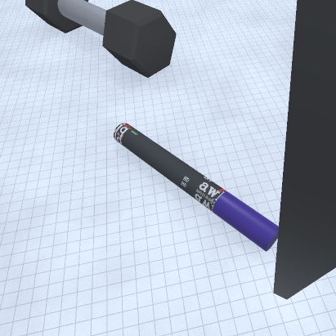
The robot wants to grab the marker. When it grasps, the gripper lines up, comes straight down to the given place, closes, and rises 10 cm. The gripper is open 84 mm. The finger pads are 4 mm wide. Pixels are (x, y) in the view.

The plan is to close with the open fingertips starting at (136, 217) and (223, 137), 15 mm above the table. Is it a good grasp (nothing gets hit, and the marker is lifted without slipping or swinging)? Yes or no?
No
